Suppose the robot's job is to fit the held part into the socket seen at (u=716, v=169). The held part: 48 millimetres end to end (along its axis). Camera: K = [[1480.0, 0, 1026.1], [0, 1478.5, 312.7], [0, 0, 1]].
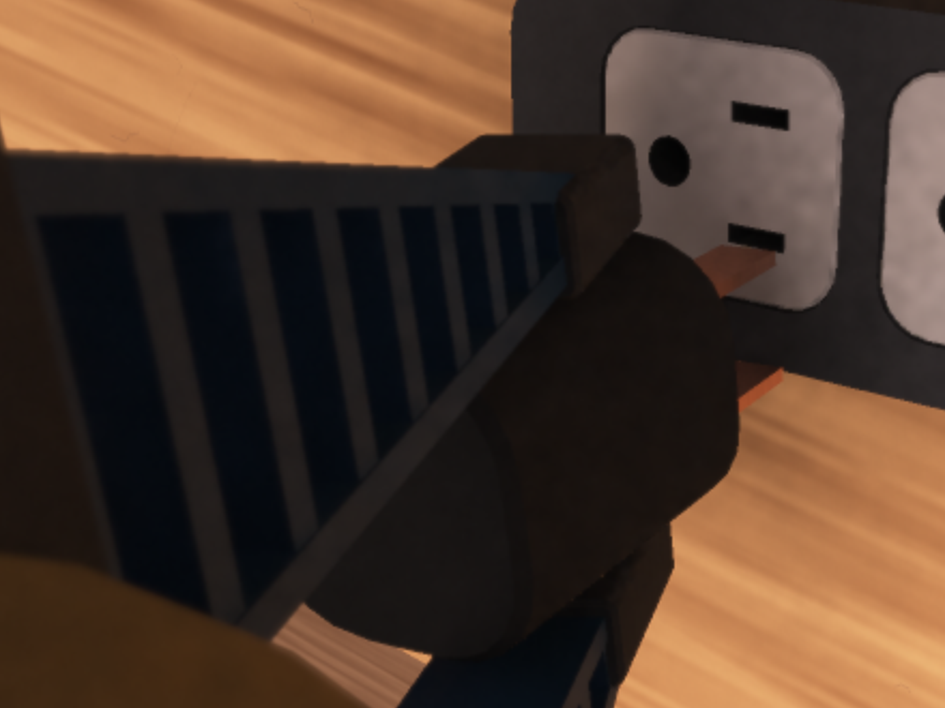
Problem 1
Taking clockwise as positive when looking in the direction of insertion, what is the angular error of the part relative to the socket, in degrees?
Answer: -3.1°
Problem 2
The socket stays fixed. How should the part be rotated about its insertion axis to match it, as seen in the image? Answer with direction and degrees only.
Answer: clockwise 3.1 degrees
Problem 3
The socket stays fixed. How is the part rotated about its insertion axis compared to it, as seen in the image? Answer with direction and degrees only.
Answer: counterclockwise 3.1 degrees
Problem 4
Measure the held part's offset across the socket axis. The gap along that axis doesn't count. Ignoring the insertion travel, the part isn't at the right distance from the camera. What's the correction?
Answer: Bring it closer to the camera.
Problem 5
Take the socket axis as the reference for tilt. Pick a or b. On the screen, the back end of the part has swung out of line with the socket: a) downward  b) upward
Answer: a
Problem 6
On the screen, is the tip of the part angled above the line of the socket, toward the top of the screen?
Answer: Yes
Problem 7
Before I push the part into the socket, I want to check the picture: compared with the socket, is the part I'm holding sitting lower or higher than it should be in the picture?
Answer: lower
